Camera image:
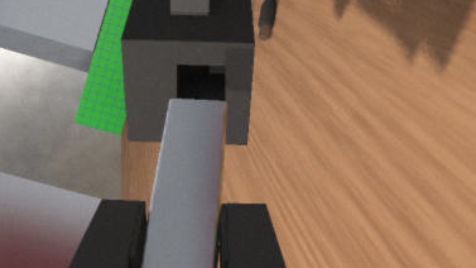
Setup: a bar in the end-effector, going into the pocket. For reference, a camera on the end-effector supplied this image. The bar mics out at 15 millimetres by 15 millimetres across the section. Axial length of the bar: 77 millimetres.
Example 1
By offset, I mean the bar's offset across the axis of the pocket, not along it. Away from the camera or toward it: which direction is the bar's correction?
Away from the camera.

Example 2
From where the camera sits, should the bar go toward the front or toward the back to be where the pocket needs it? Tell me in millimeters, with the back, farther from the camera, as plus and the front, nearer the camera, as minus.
+7.3 mm

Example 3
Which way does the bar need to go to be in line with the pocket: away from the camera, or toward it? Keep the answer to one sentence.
It needs to go away from the camera.

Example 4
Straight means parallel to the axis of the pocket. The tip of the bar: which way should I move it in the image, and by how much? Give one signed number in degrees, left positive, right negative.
2°

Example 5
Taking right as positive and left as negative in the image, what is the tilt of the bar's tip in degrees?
2°

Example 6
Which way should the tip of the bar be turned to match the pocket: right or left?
Left
